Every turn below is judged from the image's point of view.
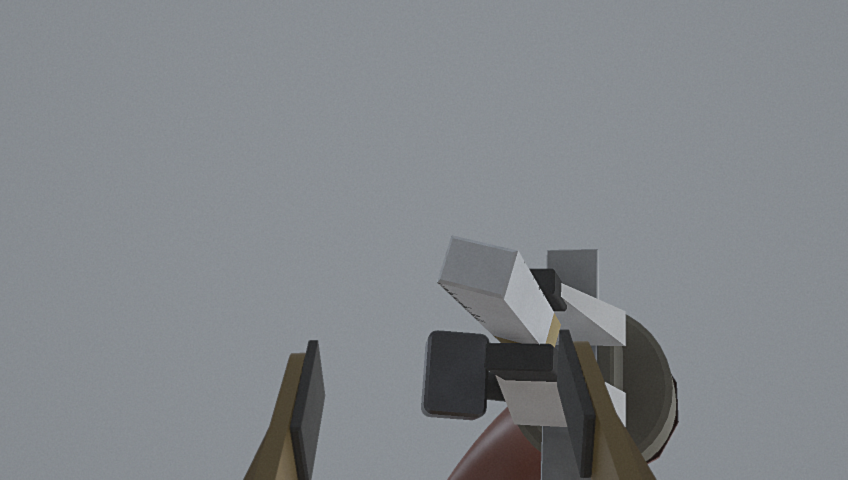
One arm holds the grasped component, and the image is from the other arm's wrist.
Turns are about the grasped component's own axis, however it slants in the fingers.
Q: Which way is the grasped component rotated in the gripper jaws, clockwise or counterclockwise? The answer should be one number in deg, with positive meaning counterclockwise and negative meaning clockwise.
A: -13.9
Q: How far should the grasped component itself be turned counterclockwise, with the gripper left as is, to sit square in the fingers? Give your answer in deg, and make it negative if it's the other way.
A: 13.9
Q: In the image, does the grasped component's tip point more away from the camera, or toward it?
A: toward
